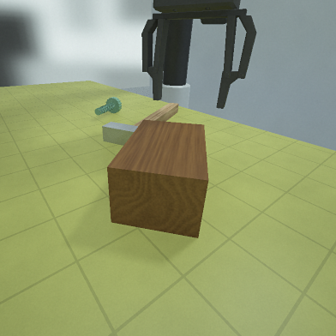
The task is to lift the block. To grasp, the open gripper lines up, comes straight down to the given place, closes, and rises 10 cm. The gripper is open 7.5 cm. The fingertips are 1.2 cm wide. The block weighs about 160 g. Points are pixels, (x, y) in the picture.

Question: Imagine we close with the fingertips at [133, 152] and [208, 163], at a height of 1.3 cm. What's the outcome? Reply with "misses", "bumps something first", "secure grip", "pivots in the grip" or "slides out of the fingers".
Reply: secure grip
